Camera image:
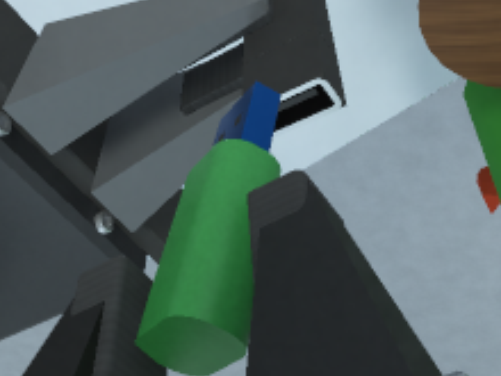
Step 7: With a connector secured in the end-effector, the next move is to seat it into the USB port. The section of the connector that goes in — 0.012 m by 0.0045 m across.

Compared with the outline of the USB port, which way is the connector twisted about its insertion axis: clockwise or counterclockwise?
It's twisted counterclockwise.
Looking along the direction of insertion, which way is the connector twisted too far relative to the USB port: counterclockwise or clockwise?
counterclockwise
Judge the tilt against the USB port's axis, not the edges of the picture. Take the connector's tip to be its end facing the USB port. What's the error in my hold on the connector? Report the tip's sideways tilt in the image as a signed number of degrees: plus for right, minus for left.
11°
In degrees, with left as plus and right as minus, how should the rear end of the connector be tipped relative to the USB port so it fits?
-11°
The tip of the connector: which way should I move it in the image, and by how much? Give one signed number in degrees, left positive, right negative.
11°
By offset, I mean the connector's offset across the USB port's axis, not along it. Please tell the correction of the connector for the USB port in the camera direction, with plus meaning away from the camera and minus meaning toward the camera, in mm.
+4.9 mm
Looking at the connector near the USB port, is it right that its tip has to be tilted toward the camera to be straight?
No
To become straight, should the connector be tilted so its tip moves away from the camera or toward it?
It should be tilted so its tip moves away from the camera.
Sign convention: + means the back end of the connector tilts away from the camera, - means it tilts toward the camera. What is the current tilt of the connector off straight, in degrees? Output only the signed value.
+7
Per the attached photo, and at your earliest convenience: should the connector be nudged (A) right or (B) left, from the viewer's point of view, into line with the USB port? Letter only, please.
A
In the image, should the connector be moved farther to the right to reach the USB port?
Yes
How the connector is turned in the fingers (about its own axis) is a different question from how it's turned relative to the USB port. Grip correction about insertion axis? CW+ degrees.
+28°
